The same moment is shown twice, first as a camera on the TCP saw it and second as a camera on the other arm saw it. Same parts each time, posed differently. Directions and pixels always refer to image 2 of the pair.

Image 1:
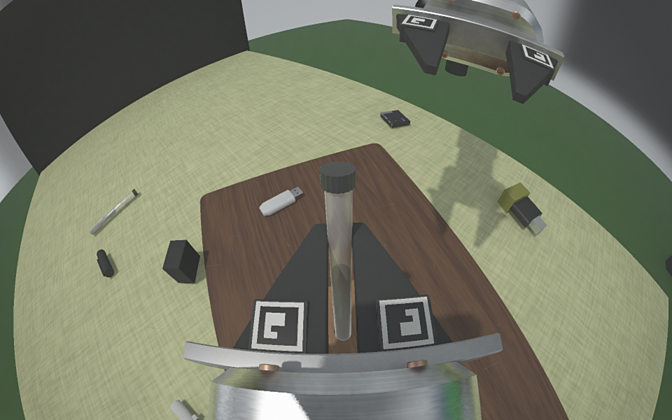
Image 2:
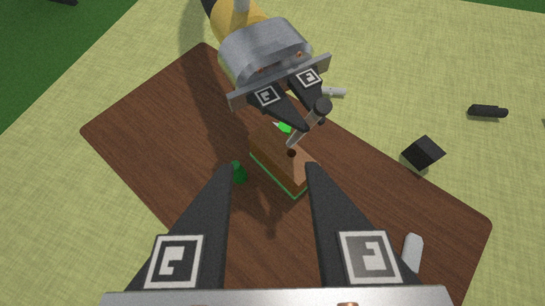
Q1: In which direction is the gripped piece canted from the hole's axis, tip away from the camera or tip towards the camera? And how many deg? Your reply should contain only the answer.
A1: 13 degrees away
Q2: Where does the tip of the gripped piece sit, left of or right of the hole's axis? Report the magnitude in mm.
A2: 3.3 mm left
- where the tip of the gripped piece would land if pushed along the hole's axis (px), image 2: [288, 149]

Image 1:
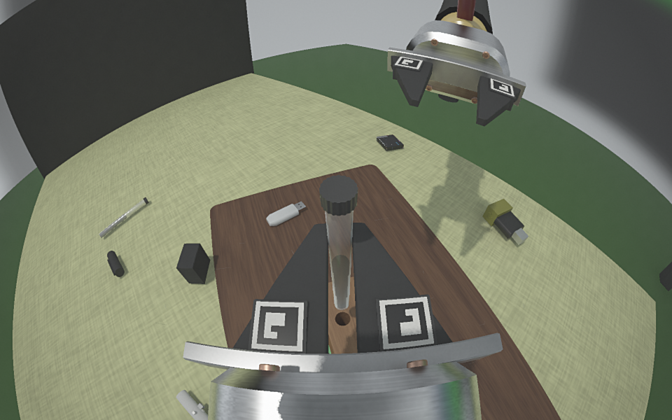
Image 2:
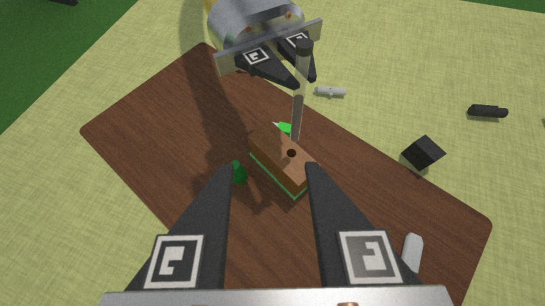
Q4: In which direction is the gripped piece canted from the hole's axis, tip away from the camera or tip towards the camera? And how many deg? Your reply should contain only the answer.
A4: 5 degrees towards
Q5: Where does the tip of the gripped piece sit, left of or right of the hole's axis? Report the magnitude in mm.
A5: 0.5 mm right
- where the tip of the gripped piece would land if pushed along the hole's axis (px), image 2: [292, 151]

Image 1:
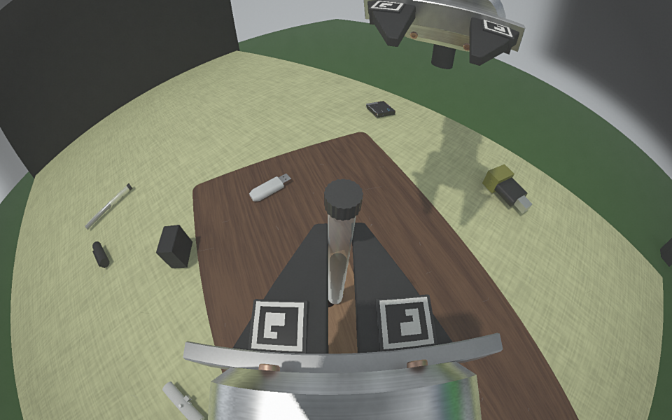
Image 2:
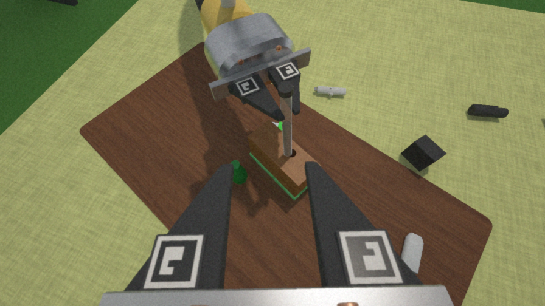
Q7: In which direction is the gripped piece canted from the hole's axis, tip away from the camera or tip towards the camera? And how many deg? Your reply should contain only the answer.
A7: 1 degree towards
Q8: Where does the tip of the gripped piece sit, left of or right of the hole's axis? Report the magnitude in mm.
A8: 4.0 mm left
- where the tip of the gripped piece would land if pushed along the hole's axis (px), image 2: [287, 154]

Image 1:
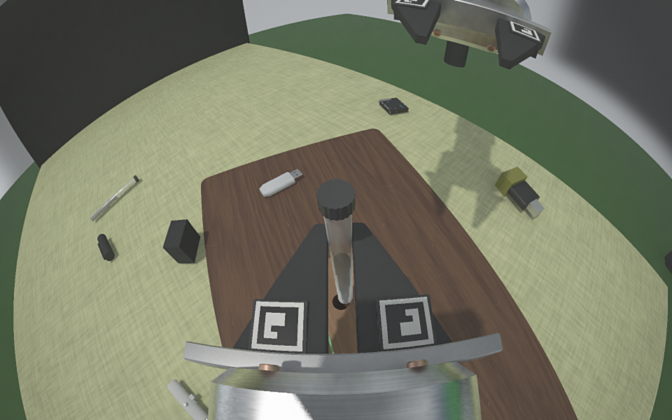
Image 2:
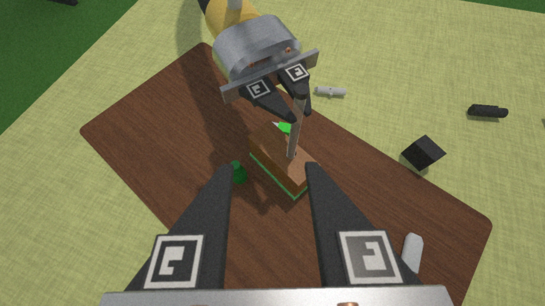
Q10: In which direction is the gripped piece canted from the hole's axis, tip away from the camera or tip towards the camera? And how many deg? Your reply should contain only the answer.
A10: 3 degrees towards
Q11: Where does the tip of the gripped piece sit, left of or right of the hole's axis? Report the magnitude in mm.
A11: 0.4 mm left
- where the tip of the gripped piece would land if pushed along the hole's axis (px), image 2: [290, 155]

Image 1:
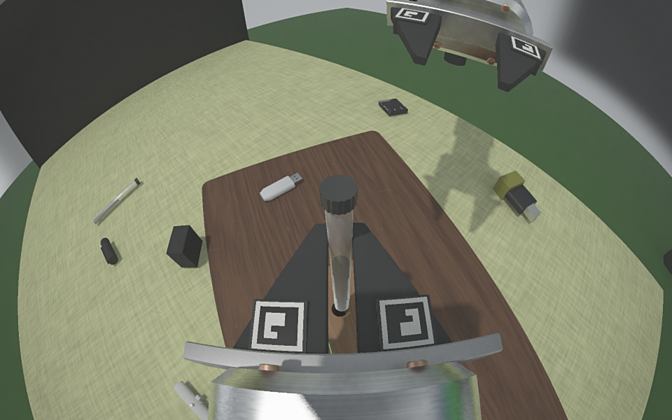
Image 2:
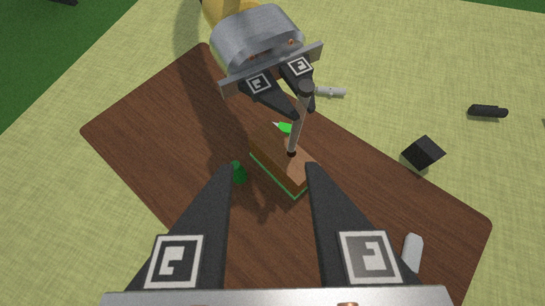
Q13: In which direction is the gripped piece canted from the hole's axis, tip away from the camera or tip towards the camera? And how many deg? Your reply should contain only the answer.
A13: 2 degrees away
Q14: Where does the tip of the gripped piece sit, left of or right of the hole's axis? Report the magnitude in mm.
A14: 1.3 mm left
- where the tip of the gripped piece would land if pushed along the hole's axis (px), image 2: [290, 153]

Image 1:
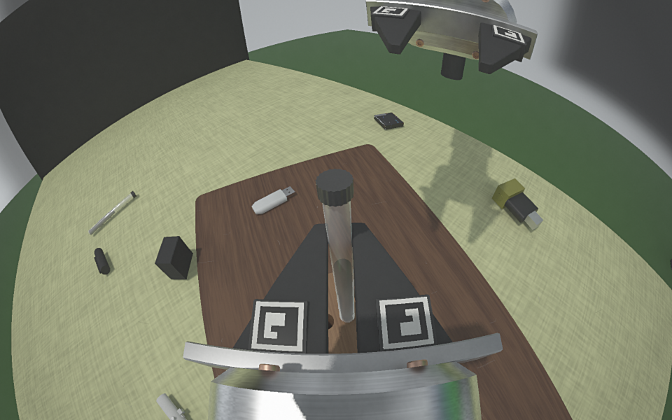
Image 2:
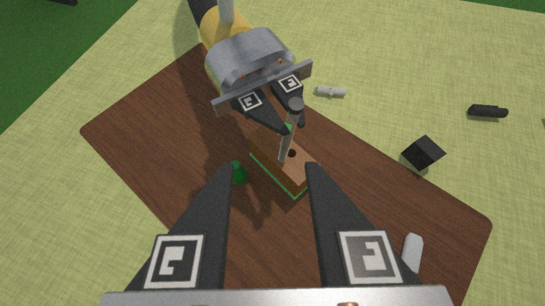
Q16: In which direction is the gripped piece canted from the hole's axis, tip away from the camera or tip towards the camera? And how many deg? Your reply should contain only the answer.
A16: 2 degrees away
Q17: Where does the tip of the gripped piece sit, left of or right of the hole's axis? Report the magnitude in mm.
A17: 9.6 mm left
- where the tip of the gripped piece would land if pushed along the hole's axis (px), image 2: [281, 159]
